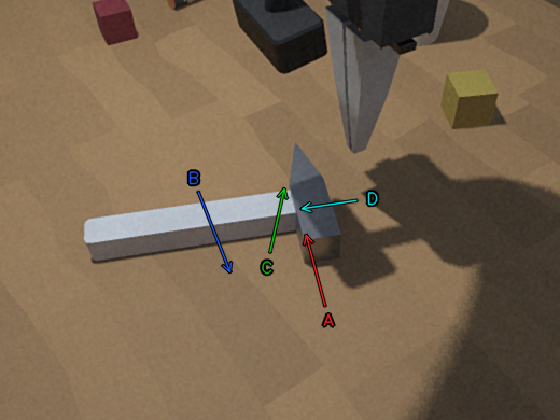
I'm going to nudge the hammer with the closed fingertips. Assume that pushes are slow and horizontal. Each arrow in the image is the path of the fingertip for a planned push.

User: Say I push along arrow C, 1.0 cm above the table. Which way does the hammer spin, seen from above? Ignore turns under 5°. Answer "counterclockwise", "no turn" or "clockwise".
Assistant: clockwise
